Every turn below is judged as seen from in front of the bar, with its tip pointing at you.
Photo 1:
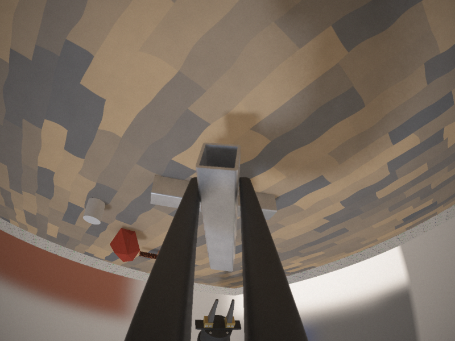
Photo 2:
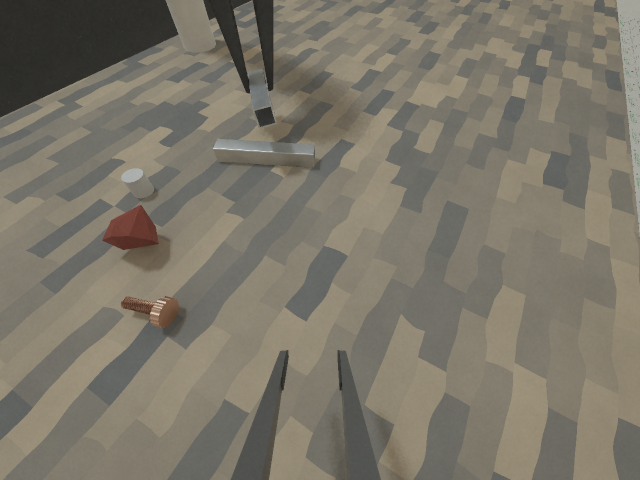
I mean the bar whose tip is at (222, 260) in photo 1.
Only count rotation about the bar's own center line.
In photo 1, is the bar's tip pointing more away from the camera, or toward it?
Away
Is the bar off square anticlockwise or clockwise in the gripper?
Anticlockwise
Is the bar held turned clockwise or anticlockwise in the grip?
Anticlockwise
